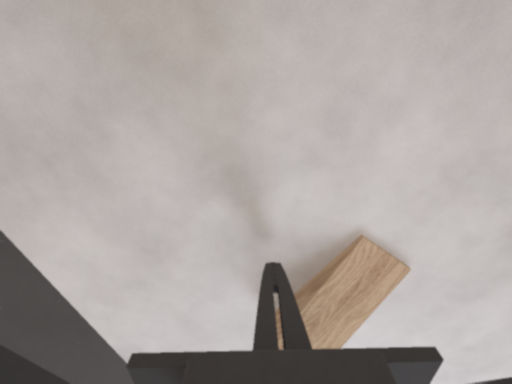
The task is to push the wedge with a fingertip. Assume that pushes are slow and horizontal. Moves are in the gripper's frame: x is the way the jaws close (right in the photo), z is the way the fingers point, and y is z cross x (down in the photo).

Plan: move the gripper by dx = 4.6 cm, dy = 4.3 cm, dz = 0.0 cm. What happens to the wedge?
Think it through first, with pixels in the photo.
The push goes from [272, 265] to [333, 307].
In the photo, it goes mostly right.
The center of mass is at [324, 313].
The push's line passes above the center of mass.
Pushing right, above the center of mass, turns it clockwise.
Answer: It slides, and turns clockwise by about 25° (seen from above).

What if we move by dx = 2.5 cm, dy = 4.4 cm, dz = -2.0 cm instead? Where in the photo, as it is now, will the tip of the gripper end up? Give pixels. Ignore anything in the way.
[311, 335]

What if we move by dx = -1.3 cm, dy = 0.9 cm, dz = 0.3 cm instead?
[253, 272]

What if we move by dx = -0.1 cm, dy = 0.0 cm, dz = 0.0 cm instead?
[271, 265]

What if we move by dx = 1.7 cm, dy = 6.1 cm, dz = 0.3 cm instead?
[293, 320]

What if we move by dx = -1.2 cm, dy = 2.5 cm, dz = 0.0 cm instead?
[255, 292]

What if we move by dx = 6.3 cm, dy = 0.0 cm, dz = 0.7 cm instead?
[363, 256]
